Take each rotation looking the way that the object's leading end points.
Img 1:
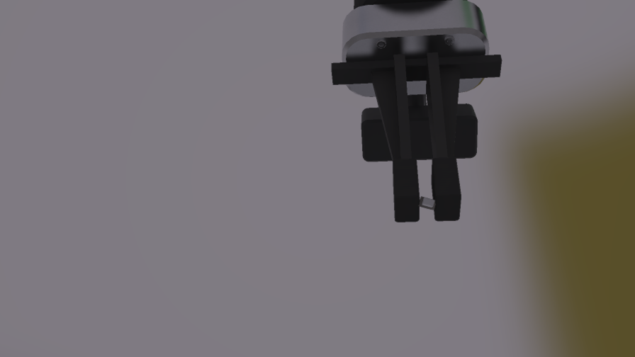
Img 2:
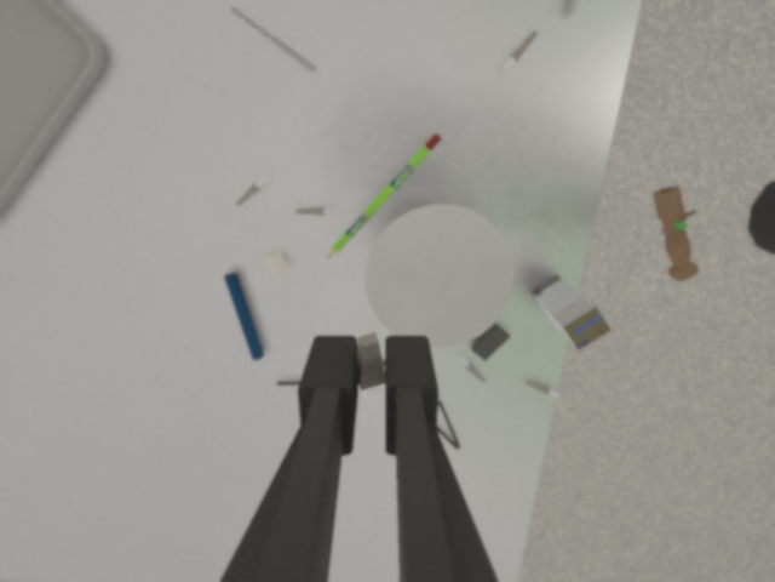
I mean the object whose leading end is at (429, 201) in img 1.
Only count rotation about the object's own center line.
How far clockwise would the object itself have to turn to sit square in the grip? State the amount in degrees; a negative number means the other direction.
18
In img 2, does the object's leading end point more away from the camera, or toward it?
Away
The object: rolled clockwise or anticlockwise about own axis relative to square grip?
Anticlockwise
